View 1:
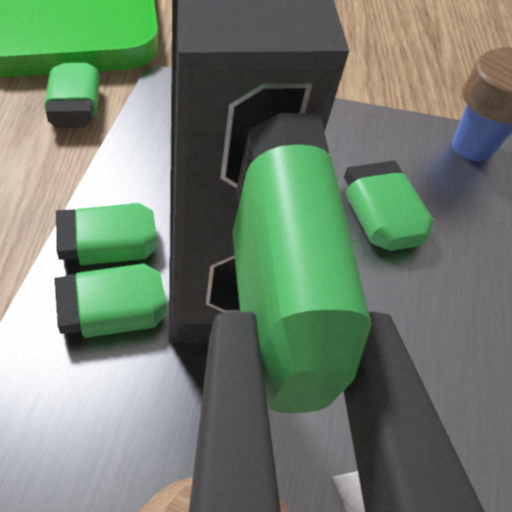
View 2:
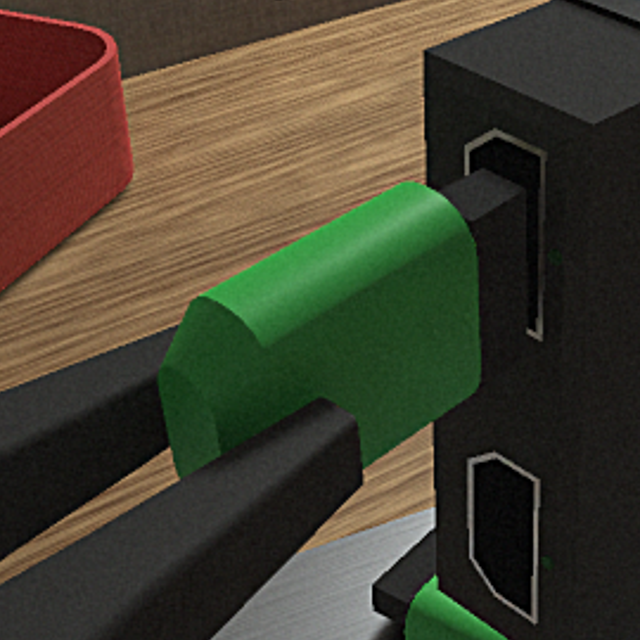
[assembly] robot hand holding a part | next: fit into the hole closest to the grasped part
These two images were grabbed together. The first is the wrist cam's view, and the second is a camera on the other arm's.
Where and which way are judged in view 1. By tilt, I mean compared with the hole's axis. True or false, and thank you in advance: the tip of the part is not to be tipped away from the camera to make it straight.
False
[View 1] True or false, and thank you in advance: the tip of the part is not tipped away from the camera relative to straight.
True
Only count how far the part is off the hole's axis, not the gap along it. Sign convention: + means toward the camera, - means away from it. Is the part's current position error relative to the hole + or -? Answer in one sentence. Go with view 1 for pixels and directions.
The error is -.
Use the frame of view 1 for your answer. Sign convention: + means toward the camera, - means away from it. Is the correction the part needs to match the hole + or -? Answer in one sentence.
The correction is +.
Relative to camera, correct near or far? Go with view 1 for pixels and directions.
Near
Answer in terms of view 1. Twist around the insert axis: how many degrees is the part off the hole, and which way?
2°, clockwise
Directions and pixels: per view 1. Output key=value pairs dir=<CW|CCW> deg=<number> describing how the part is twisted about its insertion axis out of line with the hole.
dir=CW deg=2
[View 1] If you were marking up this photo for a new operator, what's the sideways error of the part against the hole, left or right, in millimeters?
Right, 1.5 mm
